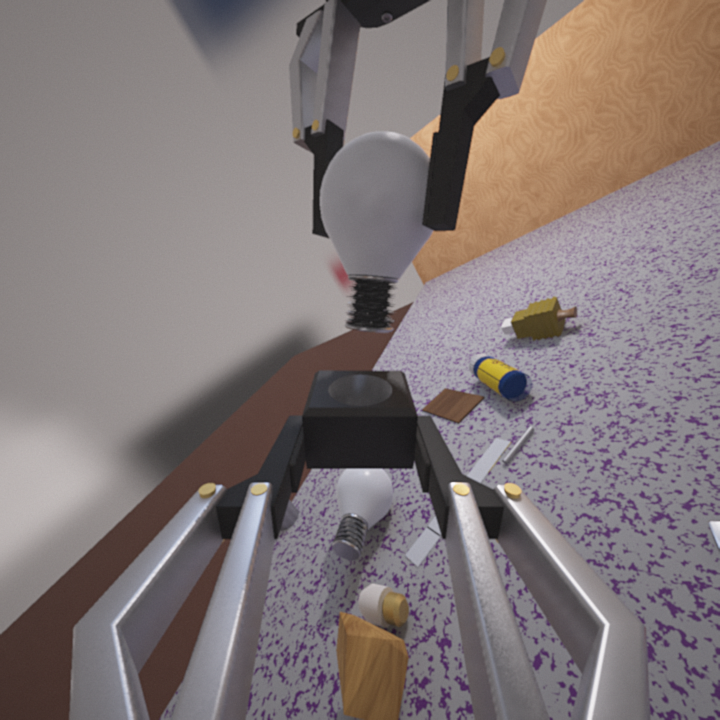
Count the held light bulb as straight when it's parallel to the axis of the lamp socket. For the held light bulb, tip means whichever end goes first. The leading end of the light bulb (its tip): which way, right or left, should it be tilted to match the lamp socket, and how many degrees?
Right, 5°
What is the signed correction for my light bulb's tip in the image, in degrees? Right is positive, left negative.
5°
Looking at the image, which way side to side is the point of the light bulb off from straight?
Left
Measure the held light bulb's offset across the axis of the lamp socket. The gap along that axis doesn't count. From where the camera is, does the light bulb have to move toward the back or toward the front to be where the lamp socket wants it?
front
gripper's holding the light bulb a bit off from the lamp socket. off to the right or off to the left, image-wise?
to the right
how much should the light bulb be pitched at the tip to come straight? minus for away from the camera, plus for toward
-12°
